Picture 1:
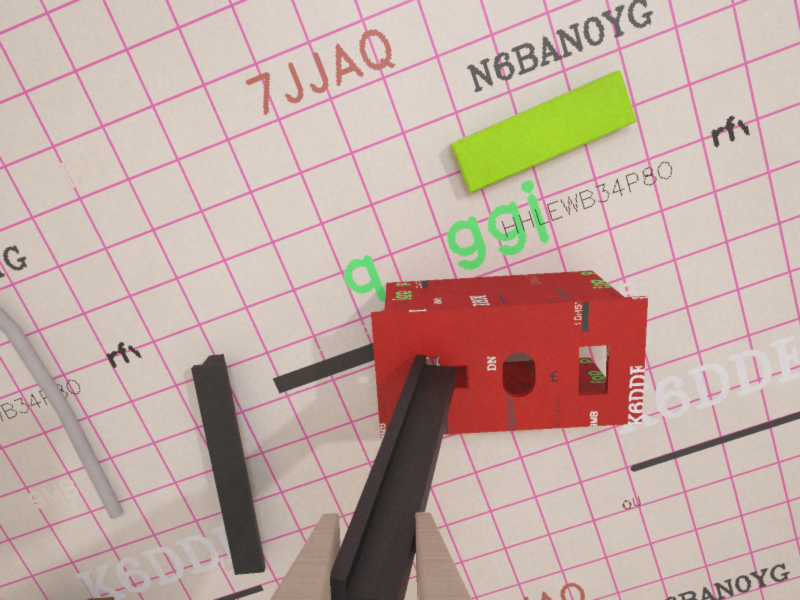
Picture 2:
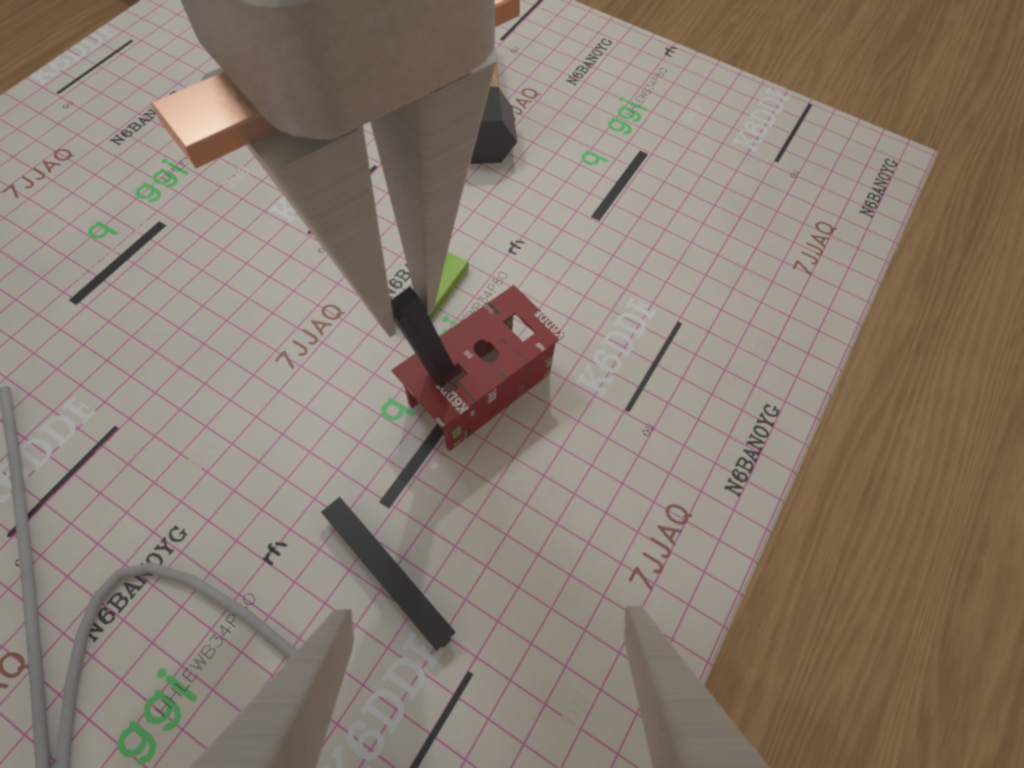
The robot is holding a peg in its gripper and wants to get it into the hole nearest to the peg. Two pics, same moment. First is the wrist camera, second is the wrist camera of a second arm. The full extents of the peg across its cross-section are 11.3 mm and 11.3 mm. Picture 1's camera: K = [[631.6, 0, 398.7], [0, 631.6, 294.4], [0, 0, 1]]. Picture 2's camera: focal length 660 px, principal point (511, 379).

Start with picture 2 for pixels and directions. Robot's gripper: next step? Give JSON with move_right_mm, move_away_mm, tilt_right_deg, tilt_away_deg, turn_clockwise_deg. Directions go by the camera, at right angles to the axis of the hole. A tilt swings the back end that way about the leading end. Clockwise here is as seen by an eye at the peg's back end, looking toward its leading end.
{"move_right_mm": 3.8, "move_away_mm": -1.2, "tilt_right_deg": 8, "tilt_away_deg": 9, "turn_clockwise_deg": -3}
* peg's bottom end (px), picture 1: (435, 373)
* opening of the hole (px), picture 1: (444, 379)
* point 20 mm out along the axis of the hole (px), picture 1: (449, 410)
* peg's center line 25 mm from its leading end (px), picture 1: (421, 419)
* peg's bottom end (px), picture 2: (443, 372)
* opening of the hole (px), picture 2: (451, 376)
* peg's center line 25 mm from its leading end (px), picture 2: (433, 355)
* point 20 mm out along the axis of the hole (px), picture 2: (449, 355)
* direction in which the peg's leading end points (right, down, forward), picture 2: [0.07, 0.29, 0.95]
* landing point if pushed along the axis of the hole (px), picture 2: (443, 374)
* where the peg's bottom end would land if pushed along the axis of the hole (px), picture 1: (435, 370)
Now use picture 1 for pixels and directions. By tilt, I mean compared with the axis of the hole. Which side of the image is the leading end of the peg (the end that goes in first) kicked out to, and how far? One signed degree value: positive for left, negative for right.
-12°
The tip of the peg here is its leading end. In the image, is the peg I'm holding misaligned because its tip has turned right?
Yes
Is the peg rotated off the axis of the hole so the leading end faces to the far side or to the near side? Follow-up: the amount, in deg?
2 degrees to the near side
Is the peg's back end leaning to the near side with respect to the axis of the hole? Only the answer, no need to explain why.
no
